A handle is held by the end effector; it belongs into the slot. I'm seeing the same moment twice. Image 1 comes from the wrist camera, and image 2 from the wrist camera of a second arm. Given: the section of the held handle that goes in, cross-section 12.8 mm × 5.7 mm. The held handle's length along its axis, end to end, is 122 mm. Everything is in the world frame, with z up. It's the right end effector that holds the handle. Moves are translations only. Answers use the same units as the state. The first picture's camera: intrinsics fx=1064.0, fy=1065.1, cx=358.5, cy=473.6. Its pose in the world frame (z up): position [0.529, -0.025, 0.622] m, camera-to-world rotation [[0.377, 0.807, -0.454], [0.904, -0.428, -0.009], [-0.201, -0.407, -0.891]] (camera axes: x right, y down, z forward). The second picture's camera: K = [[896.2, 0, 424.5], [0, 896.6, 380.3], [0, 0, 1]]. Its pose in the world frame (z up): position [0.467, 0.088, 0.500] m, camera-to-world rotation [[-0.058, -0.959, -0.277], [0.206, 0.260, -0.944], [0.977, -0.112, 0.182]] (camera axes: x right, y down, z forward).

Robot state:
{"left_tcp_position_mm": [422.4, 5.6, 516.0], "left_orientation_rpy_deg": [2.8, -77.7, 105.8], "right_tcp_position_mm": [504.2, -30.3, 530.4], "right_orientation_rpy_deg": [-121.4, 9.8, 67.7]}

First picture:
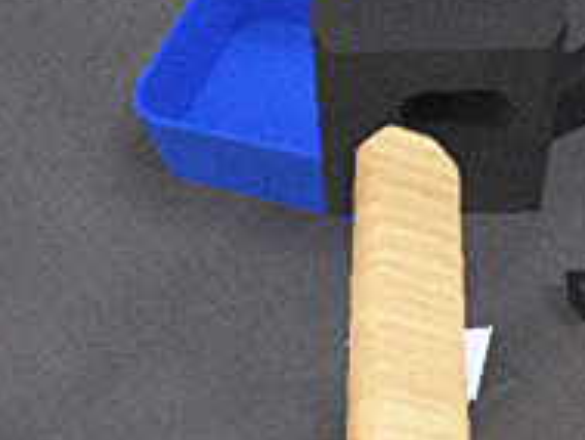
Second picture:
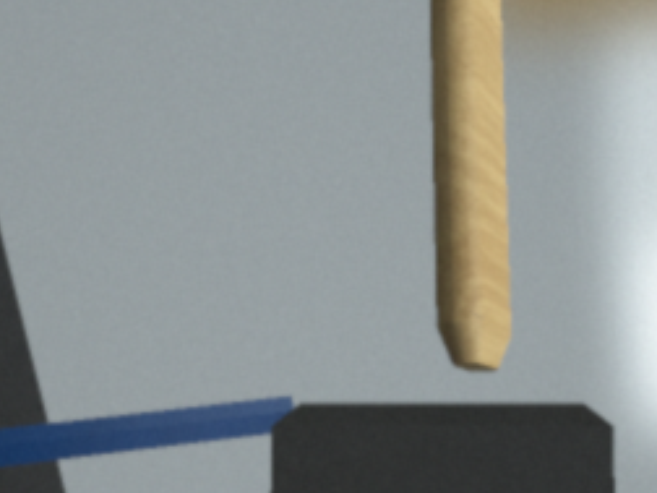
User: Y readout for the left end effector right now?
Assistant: 5.6 mm
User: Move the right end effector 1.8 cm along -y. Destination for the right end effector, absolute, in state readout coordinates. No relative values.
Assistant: [504.2, -48.3, 530.4]
